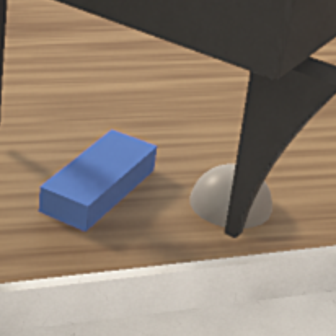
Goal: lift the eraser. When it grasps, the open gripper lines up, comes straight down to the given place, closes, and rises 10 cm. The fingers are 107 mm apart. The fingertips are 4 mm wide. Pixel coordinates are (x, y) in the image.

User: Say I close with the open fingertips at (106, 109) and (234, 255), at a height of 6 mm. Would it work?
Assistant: No.
